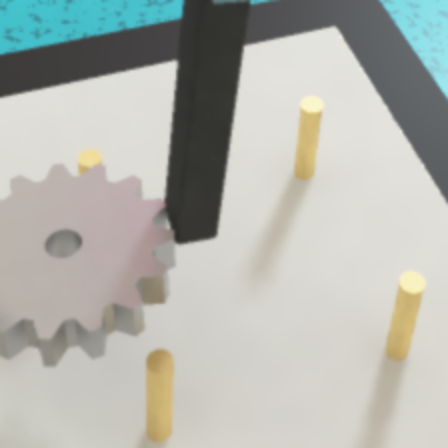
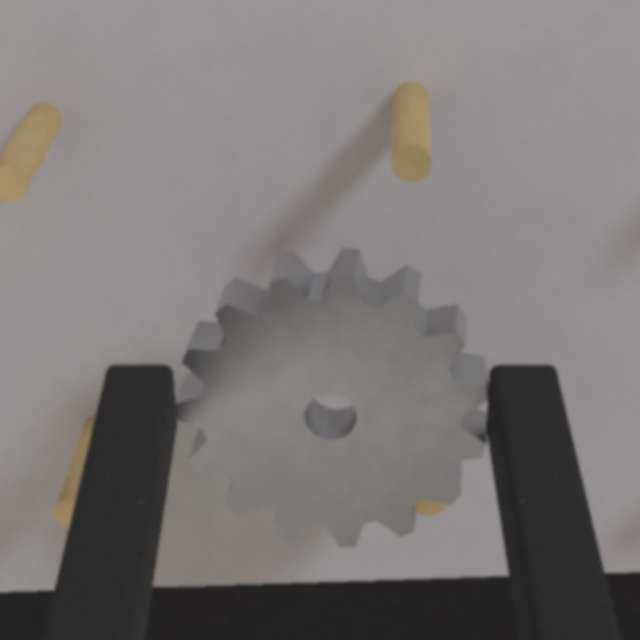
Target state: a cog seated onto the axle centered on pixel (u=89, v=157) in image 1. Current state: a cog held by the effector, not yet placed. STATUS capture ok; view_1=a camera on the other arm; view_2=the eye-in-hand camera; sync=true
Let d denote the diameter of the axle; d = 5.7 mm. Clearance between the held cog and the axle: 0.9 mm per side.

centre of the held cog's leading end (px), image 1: [67, 271]
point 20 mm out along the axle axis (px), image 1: [87, 97]
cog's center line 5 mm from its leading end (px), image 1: [65, 256]
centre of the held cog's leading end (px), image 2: [335, 387]
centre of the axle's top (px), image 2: [411, 163]
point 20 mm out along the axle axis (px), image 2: [411, 223]
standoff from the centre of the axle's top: 4.1 mm
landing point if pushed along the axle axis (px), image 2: [336, 373]
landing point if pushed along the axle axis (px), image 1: [68, 283]
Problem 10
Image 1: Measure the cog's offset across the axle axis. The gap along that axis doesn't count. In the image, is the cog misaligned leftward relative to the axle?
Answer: Yes
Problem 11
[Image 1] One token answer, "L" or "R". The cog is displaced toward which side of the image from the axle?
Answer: L
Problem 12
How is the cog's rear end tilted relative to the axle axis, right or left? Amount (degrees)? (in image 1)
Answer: 3° left
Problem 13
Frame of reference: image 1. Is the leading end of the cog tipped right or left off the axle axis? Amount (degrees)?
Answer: 3° right
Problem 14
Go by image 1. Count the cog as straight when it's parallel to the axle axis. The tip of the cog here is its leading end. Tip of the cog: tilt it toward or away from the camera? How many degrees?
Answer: Away, 2°
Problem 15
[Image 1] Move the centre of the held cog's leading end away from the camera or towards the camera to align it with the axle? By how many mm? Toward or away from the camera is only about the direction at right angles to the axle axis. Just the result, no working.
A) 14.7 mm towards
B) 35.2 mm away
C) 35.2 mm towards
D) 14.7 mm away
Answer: B
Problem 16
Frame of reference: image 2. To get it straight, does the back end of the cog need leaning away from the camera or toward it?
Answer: Away from the camera
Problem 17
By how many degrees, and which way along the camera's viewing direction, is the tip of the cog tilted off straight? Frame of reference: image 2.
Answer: 2° away from the camera
